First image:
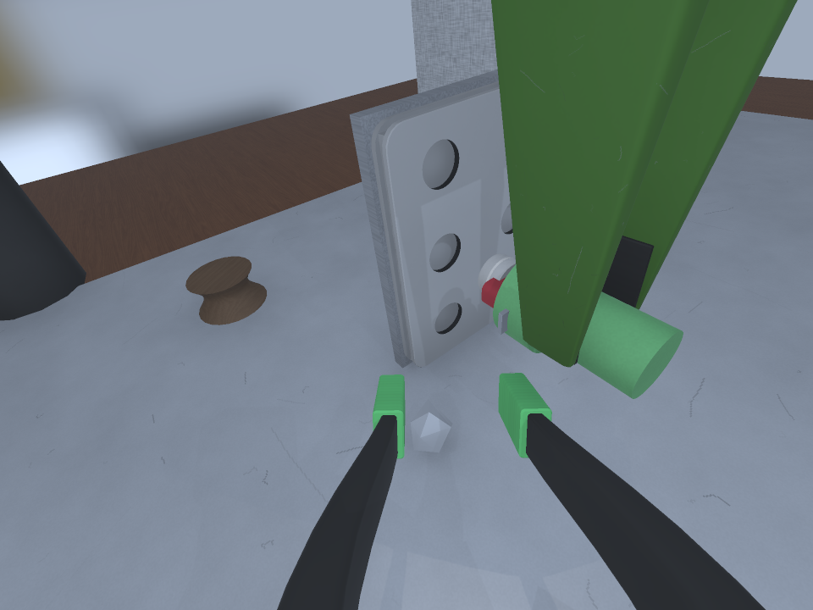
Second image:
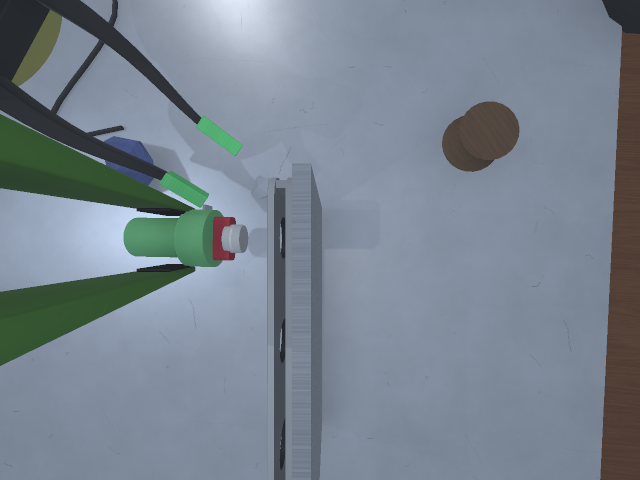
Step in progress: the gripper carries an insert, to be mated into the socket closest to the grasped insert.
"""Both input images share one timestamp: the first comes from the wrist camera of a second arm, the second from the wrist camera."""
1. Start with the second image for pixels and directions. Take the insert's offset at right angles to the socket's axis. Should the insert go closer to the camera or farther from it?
Farther
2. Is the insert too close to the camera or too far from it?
Too close
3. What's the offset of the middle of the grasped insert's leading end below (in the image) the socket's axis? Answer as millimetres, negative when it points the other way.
0.3
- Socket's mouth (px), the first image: (445, 253)
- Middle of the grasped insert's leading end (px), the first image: (492, 272)
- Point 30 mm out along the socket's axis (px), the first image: (494, 280)
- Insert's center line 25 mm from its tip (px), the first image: (543, 301)
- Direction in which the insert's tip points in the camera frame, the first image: [-0.58, -0.47, 0.66]
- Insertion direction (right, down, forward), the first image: [-0.59, -0.46, 0.66]
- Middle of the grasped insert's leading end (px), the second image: (243, 238)
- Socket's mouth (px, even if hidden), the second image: (291, 238)
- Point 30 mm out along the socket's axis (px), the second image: (243, 238)
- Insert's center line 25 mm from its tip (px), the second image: (203, 238)
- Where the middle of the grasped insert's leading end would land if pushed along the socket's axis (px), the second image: (290, 238)
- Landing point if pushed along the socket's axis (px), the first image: (445, 246)
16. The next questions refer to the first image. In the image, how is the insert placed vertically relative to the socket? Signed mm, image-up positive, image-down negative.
+2.5 mm
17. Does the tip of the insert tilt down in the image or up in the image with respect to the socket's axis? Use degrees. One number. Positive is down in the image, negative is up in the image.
-0.7
